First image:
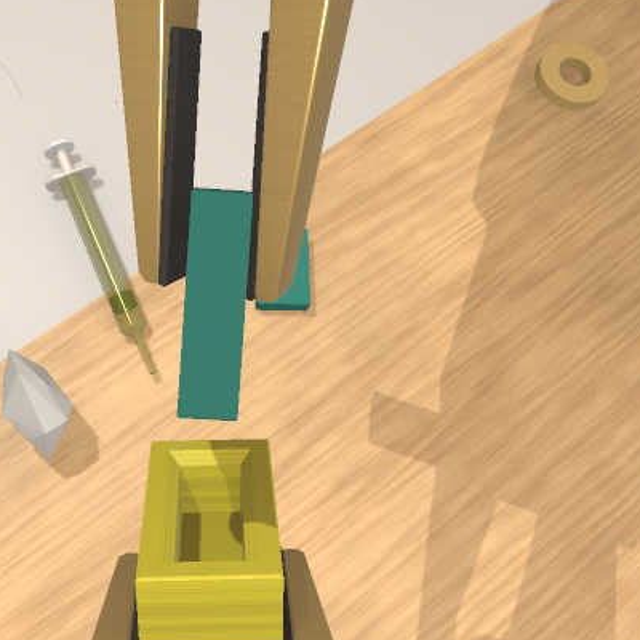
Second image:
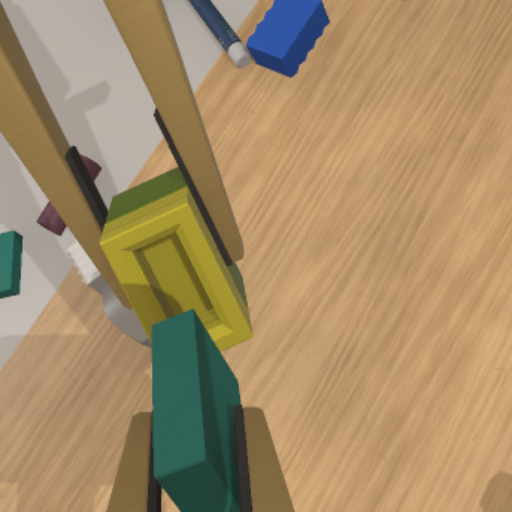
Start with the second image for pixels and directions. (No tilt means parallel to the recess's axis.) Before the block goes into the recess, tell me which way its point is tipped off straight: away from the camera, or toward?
Toward
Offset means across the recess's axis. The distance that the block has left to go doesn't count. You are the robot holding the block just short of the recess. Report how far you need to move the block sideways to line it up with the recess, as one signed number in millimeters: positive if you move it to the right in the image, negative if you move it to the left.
-3.7 mm
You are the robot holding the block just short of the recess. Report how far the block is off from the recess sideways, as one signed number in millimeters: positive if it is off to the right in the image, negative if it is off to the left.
+3.7 mm
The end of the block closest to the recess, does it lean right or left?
It leans left.
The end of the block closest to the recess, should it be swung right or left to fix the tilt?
It should be swung right.
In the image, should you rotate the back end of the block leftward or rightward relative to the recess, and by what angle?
Leftward, 3°
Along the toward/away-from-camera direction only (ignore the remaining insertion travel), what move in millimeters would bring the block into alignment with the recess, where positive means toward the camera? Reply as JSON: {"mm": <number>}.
{"mm": 7.4}
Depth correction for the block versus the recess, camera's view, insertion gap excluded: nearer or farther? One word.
nearer
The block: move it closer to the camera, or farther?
Closer
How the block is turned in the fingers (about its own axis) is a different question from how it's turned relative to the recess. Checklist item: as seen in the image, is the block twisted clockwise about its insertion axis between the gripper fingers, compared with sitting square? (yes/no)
No
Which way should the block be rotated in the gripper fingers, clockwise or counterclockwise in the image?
Clockwise
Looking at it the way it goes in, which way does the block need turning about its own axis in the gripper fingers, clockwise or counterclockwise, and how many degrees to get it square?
23° clockwise
